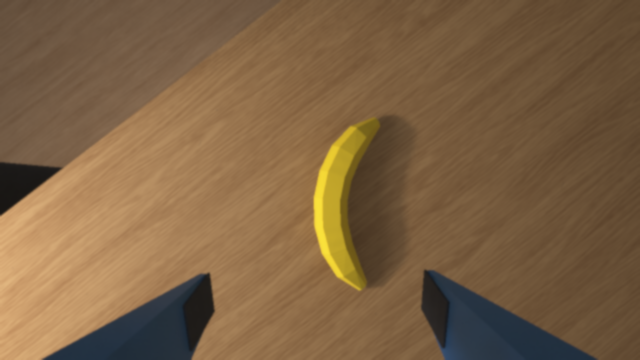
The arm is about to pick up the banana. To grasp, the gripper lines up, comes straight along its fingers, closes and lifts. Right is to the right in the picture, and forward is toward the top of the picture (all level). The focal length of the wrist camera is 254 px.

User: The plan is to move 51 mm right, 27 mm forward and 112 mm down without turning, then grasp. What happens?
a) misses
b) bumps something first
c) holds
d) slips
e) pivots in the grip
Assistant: b

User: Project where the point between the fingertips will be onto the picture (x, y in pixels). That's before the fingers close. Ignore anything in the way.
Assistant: (381, 204)
